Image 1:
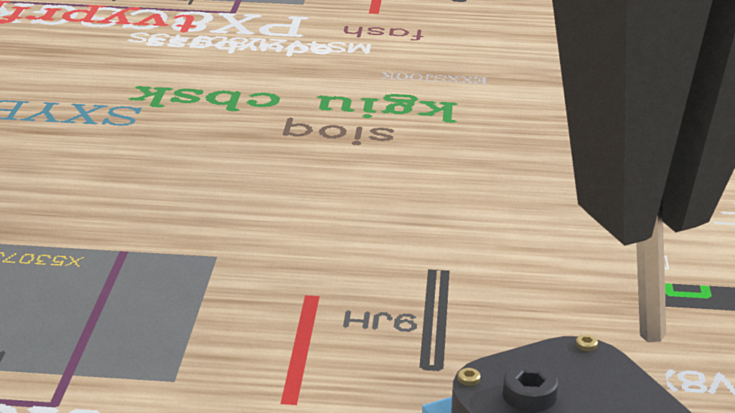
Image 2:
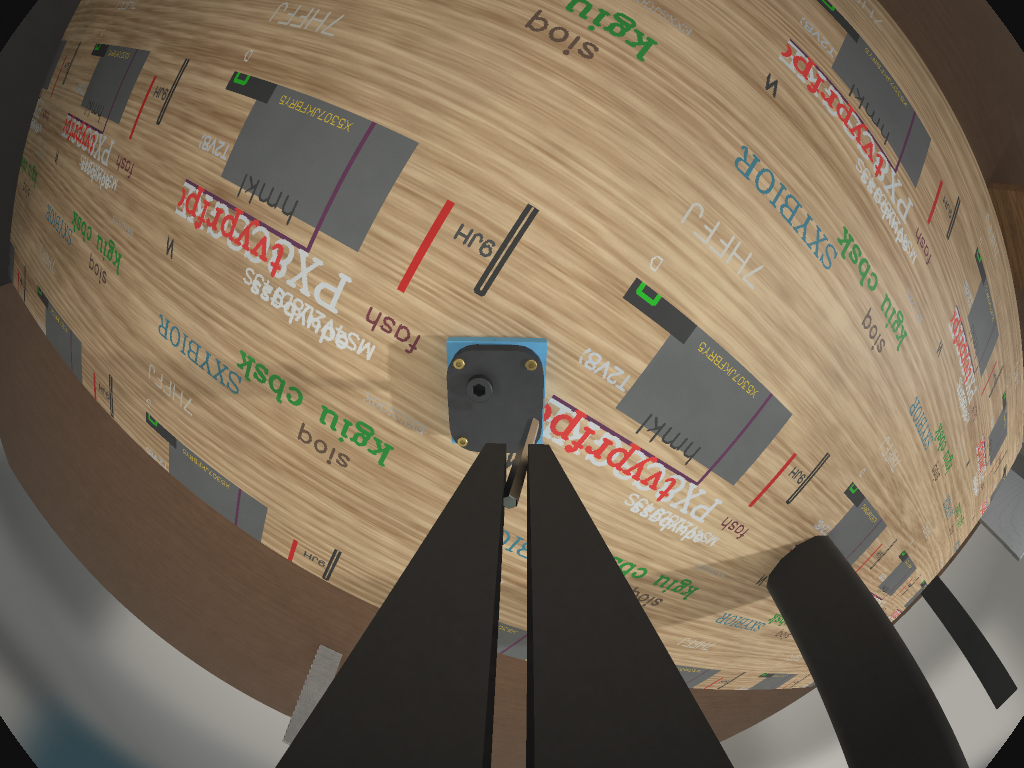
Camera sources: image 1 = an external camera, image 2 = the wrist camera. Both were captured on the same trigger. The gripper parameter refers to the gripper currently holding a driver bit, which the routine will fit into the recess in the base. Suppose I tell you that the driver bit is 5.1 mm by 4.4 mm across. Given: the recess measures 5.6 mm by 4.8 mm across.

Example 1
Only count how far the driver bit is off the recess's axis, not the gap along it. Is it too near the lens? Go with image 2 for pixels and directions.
No
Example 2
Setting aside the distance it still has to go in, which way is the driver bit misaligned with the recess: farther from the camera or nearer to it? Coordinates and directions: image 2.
Farther
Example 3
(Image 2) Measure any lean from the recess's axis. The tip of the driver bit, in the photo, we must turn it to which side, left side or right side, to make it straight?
left
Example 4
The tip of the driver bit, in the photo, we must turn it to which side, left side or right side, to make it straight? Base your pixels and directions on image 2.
left
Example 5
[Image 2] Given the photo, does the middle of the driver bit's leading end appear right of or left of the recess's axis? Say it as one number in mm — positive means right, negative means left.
22.4
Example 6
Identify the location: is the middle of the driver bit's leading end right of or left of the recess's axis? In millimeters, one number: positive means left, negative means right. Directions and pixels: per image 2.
-22.4
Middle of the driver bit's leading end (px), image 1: (653, 336)
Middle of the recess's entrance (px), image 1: (531, 378)
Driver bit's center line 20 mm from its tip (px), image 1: (650, 252)
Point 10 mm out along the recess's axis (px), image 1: (534, 336)
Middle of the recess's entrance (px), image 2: (478, 390)
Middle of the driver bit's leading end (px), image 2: (533, 423)
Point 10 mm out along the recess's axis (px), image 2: (476, 400)
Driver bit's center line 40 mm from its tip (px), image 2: (515, 482)
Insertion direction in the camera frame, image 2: [0.02, -0.37, 0.93]
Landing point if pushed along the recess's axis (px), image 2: (532, 412)
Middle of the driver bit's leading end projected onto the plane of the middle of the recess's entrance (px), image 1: (647, 375)
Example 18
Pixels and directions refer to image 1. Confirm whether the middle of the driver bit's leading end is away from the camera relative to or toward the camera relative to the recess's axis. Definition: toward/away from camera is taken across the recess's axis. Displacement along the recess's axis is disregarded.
Away
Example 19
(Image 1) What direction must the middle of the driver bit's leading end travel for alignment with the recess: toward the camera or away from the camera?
Toward
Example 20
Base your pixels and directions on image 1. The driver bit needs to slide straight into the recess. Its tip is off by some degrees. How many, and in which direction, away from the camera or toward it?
5 degrees, away from the camera.
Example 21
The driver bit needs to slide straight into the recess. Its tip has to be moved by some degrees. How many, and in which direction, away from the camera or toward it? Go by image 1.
5 degrees, toward the camera.
